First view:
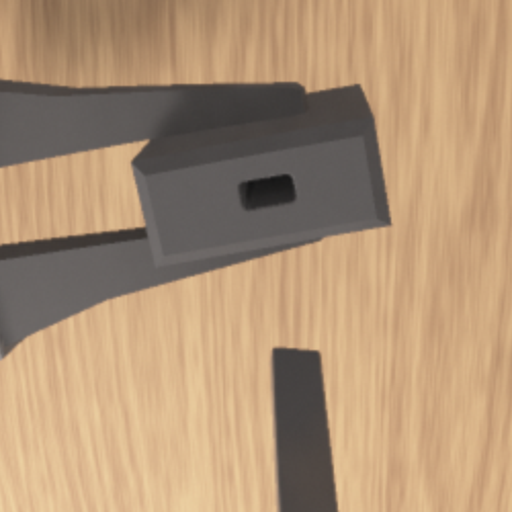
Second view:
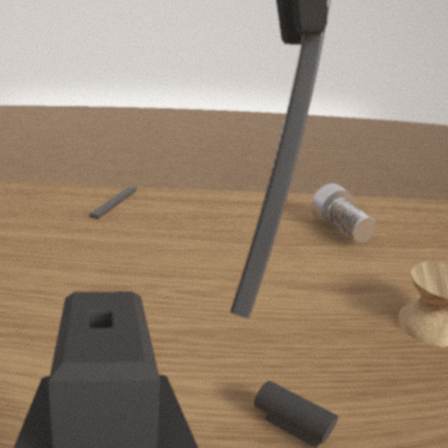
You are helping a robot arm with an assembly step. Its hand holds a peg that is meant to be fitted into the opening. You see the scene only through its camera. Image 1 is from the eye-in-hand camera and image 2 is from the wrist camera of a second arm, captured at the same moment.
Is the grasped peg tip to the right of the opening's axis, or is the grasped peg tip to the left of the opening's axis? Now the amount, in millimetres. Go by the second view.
27.2 mm right

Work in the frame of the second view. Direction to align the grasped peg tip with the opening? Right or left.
left

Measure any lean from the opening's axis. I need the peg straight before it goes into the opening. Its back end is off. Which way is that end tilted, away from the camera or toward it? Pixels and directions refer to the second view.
Away from the camera.

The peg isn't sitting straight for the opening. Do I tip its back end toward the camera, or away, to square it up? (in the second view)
Toward

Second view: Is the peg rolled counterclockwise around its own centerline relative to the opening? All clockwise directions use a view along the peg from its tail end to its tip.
no

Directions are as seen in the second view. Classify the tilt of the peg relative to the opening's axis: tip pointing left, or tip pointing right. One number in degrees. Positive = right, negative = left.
-15

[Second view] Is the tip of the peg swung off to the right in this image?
No.
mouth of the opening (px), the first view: (267, 192)
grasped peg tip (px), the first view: (295, 358)
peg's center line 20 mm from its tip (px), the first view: (301, 445)
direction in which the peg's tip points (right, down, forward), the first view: [-0.07, -0.55, 0.83]
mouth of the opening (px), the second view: (100, 318)
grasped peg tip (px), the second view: (240, 310)
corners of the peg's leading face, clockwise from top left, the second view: (232, 302), (250, 307), (249, 319), (229, 313)
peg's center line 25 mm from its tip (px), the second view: (278, 187)
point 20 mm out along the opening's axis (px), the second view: (98, 217)
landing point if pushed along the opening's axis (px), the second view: (240, 314)
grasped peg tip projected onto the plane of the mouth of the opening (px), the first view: (295, 355)
